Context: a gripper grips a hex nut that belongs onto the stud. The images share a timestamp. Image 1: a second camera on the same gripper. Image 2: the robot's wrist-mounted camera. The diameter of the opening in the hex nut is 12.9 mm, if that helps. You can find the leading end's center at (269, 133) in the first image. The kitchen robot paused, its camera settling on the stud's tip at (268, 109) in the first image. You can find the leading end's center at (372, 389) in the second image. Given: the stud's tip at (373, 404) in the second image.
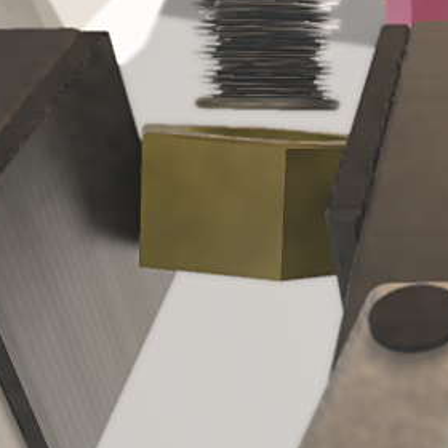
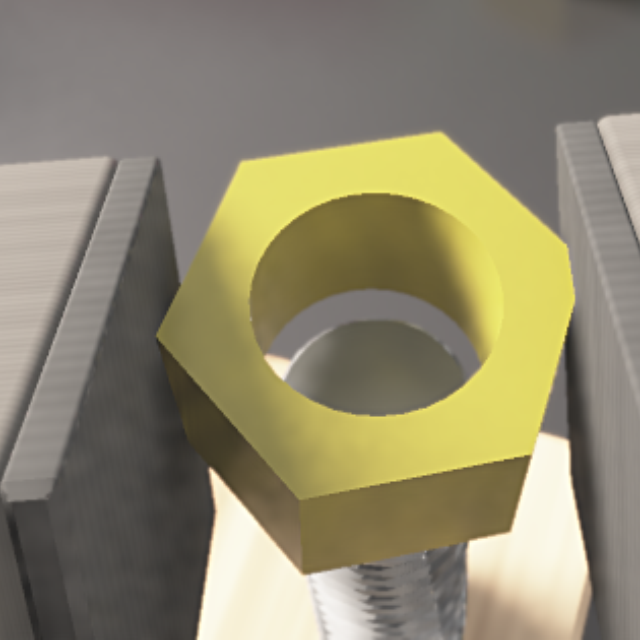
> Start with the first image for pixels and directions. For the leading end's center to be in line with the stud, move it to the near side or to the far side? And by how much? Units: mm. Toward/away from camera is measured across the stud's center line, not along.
0.0 mm

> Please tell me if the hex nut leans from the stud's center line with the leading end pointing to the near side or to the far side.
near side

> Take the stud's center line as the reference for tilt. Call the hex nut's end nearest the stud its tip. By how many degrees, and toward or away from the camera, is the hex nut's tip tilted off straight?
2 degrees, toward the camera.
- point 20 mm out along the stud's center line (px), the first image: (273, 349)
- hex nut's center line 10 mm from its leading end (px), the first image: (264, 254)
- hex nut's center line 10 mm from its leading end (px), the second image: (376, 300)
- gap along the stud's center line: 2.0 mm
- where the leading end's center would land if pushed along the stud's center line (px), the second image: (373, 404)
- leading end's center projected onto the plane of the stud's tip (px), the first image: (268, 109)
